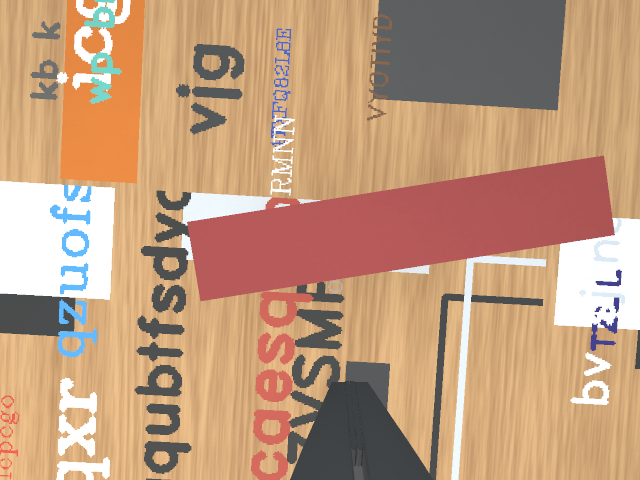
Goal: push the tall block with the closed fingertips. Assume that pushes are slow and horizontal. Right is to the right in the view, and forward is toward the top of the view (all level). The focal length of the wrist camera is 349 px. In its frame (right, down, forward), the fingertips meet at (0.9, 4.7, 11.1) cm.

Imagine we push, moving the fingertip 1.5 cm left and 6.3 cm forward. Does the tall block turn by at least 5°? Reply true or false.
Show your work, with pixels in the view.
The push goes from (349, 388) to (300, 189).
In the view, it goes mostly up.
The center of mass is at (372, 229). Projected to the push's height, it's at (362, 229).
The push's line passes left of the center of mass.
Pushing up, left of the center of mass, turns it clockwise.
Answer: true

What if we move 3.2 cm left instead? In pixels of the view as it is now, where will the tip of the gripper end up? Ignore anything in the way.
(249, 388)
